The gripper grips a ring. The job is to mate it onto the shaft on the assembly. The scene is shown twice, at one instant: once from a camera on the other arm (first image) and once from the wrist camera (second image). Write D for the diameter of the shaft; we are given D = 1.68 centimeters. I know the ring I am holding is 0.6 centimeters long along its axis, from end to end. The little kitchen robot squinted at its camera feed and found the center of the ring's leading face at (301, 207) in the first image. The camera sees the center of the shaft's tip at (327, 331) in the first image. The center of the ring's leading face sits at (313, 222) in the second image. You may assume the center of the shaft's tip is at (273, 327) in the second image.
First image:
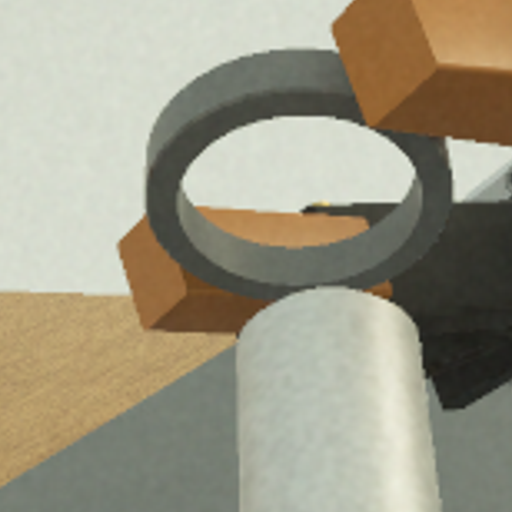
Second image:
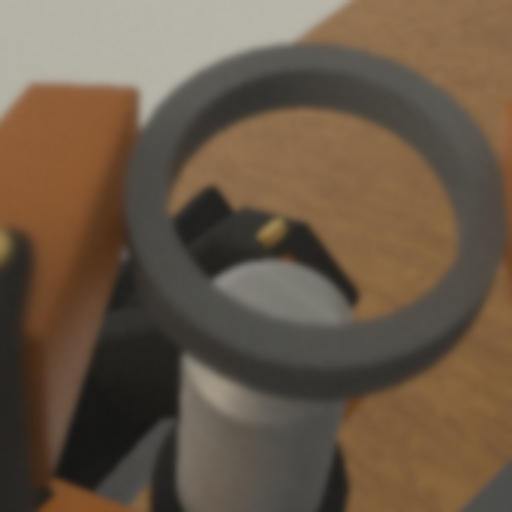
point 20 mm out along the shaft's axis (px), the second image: (292, 204)
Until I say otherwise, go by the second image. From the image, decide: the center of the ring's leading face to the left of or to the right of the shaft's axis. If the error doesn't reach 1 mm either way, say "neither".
right
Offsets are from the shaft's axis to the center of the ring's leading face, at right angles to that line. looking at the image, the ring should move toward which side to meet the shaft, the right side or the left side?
the left side
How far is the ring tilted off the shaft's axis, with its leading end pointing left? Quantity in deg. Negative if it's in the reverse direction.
0
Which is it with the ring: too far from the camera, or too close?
Too far from the camera, 1 mm.
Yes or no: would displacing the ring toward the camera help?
Yes
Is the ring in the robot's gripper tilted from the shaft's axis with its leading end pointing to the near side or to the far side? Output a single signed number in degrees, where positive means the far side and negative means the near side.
0
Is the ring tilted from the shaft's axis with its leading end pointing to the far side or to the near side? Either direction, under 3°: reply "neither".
neither
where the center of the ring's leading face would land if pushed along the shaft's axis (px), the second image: (296, 324)
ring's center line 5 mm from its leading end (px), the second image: (319, 188)
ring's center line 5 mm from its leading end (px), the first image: (298, 172)
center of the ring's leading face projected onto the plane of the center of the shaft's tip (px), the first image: (309, 340)
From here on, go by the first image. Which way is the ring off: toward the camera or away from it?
Away from the camera, 1 mm.
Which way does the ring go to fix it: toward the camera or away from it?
Toward the camera, 1 mm.
